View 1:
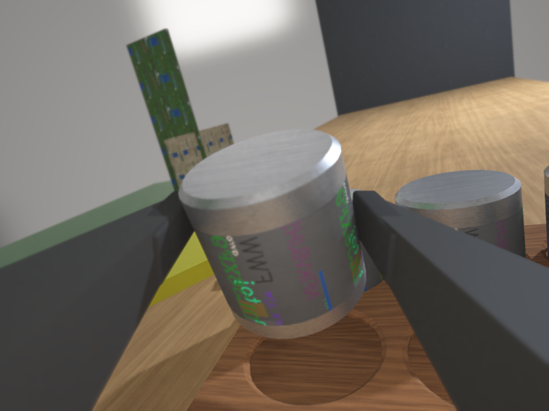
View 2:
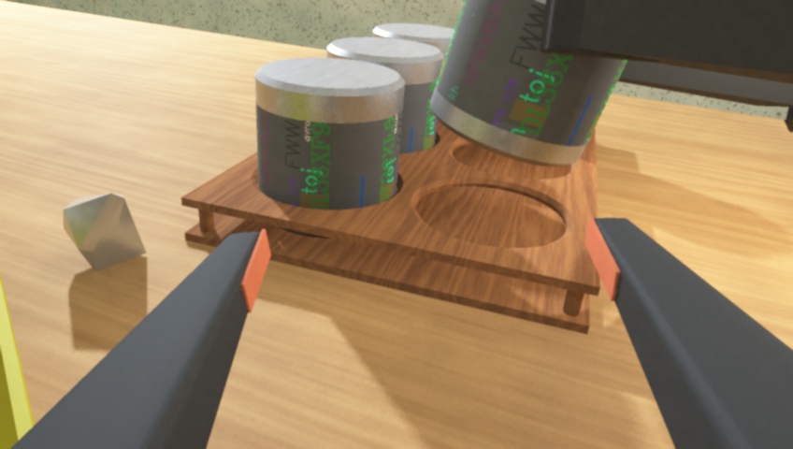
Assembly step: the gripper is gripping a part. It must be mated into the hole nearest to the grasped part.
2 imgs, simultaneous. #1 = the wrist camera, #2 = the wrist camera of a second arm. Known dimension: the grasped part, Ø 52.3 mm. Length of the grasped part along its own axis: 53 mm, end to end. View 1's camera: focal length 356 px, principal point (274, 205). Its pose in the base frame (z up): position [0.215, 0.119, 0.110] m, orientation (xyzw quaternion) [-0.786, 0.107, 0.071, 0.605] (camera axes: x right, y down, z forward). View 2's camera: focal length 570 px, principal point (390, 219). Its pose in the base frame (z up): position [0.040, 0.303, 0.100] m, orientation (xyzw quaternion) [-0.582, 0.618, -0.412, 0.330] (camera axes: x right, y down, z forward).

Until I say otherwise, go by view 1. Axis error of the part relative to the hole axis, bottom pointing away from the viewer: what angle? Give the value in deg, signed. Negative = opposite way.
12
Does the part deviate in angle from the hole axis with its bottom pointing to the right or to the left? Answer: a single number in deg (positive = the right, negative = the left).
3
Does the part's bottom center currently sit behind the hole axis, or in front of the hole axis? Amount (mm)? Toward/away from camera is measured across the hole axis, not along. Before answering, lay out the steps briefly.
View 1: bottom at (297, 285), hole at (312, 347)
View 2: bottom at (502, 132), hole at (491, 208)
Let g be the gap along the axis, d the offset away from view 1's camera, and s the offset to the right in view 1
s ≈ 0.1 mm
In view 1 it looks 22.3 mm out along the axis: 0.79 g + 0.61 d = 22.3
In view 2 it looks -0.3 mm across the axis (right is positive): -0.95 d - 0.3 s = -0.3
Solving: g = 28.0 mm, d = 0.3 mm
Answer: behind, 0.3 mm
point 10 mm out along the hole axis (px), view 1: (307, 326)
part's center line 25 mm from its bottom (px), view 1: (279, 232)
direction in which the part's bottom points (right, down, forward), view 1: [0.27, 0.85, 0.46]
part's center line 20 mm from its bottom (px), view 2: (526, 75)
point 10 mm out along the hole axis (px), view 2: (495, 182)
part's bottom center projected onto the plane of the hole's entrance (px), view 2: (490, 208)
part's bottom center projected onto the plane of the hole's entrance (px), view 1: (312, 346)
